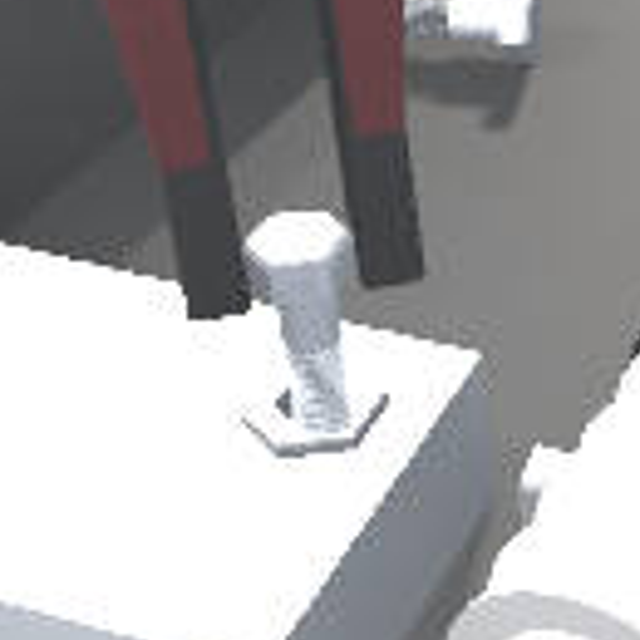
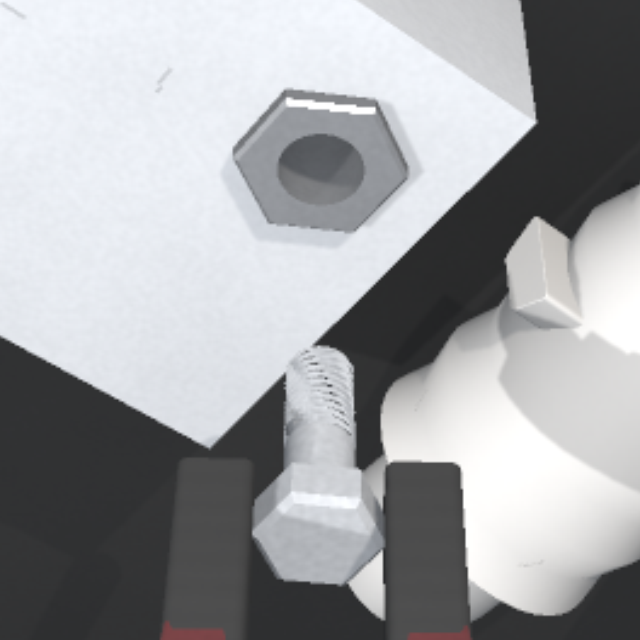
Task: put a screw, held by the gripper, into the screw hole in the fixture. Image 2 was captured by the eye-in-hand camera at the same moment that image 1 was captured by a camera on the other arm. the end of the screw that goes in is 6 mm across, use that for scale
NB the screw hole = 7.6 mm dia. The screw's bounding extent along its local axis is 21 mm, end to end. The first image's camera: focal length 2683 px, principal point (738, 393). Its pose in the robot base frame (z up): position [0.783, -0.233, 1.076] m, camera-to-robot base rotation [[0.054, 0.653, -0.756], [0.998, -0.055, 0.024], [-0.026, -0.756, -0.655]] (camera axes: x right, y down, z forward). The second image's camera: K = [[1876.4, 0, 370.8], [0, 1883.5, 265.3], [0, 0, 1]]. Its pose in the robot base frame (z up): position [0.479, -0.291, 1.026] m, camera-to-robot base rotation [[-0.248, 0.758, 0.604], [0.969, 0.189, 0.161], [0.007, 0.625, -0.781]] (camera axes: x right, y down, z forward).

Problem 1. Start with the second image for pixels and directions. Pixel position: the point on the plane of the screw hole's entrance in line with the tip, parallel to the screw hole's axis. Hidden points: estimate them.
(321, 300)
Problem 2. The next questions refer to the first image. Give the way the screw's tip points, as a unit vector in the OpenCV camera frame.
[0.03, 0.79, 0.61]
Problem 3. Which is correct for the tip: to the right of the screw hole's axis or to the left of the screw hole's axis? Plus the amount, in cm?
0.09 cm right
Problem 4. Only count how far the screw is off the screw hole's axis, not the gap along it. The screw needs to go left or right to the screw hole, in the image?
Left
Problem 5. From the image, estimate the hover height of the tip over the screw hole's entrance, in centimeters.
0.95
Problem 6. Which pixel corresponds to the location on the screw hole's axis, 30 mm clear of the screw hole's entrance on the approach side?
(272, 164)
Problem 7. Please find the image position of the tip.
(325, 418)
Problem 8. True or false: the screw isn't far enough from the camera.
True
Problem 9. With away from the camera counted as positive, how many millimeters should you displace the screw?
14.5 mm
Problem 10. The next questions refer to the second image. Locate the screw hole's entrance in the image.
(320, 170)
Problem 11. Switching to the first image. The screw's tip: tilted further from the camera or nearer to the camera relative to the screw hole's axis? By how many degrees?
3° nearer
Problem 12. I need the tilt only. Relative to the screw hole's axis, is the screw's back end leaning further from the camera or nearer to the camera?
further
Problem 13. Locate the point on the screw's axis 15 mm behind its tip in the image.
(305, 293)
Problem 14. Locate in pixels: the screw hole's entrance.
(312, 399)
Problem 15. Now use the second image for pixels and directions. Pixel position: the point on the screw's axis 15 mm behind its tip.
(319, 488)
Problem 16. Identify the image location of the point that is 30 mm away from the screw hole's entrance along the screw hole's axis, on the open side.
(315, 409)
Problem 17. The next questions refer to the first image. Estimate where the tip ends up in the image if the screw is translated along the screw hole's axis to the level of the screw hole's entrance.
(338, 490)
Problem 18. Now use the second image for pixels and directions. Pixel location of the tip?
(319, 371)
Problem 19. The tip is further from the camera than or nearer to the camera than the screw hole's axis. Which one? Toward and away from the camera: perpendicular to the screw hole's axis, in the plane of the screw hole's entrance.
further
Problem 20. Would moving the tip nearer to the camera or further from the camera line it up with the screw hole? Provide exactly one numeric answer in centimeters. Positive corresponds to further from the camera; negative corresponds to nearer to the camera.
-1.45
